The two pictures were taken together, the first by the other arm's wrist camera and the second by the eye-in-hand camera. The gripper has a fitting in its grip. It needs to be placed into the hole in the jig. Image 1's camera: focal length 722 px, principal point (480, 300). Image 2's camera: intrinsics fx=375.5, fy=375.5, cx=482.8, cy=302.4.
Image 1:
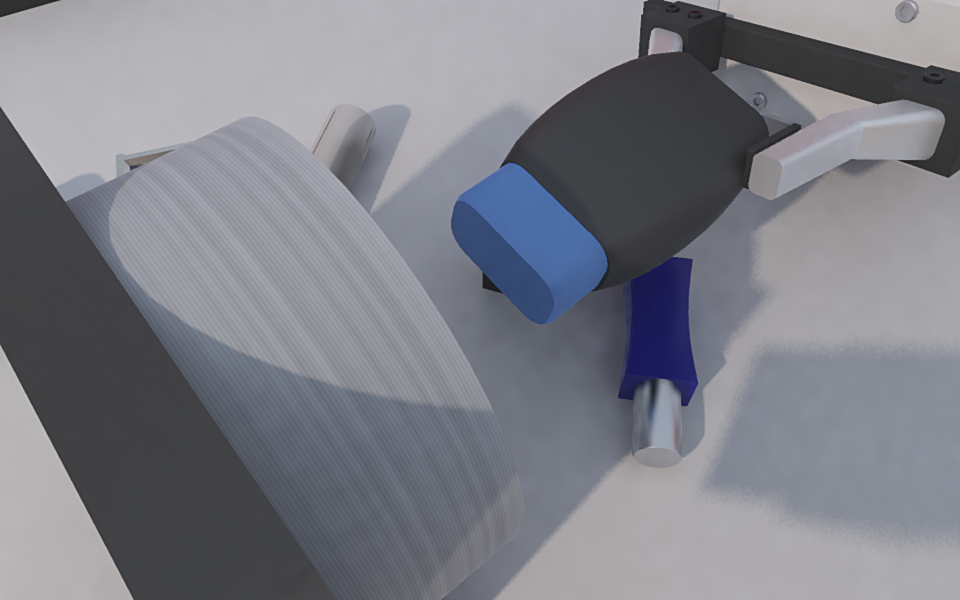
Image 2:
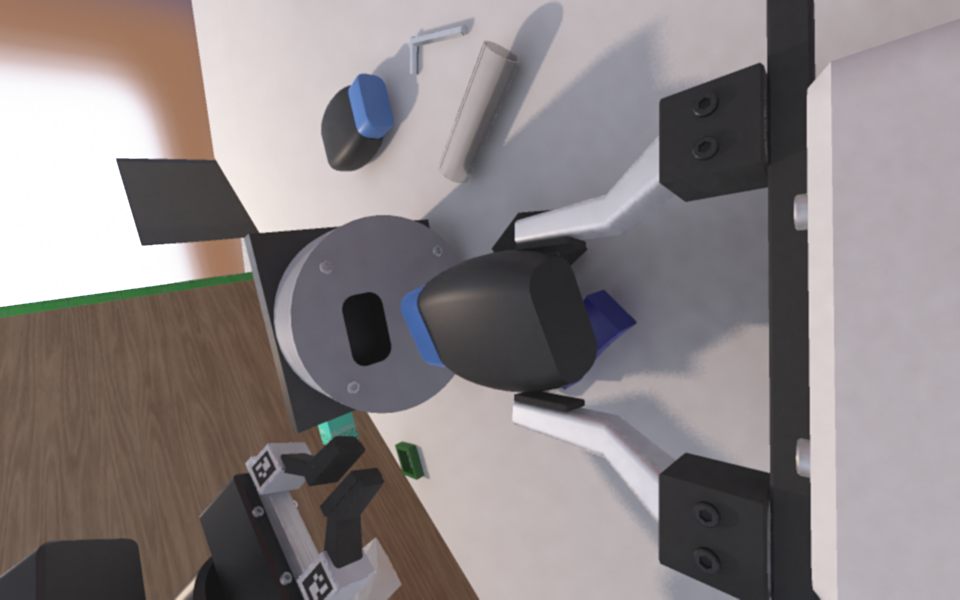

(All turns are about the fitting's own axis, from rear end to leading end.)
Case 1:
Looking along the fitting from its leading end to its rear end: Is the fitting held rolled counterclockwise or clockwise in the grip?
clockwise

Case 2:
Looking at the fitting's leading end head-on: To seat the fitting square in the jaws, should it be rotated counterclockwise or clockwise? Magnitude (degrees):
26.3° counterclockwise

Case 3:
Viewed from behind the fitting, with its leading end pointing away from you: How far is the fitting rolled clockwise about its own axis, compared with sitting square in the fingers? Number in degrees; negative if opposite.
-26.3

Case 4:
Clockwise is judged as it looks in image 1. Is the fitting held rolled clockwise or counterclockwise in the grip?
clockwise

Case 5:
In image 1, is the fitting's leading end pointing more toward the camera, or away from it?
toward
